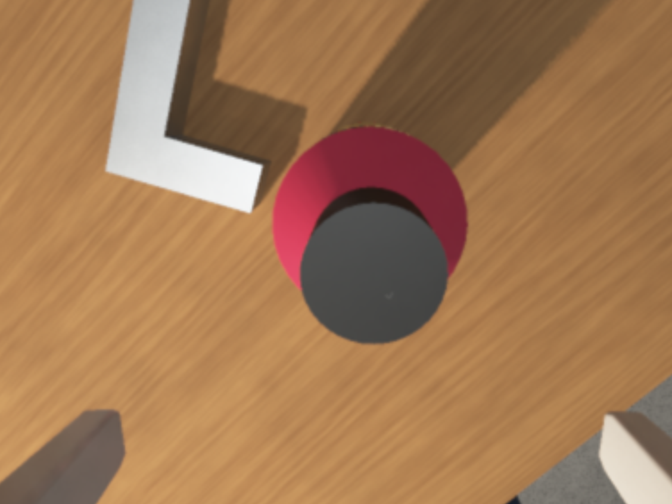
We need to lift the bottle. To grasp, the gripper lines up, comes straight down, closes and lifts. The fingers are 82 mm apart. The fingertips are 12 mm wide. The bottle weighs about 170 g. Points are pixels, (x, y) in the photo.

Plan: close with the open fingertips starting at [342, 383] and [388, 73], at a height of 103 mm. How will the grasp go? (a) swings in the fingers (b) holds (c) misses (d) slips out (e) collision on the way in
b
